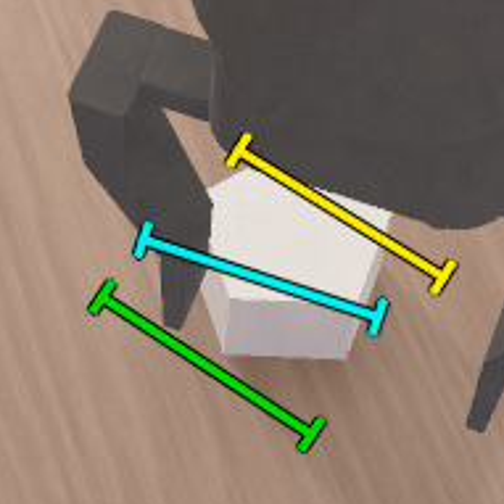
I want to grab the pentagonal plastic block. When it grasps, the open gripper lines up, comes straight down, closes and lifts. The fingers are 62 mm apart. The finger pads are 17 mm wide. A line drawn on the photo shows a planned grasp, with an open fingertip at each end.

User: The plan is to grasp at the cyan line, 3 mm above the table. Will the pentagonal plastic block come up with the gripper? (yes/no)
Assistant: yes
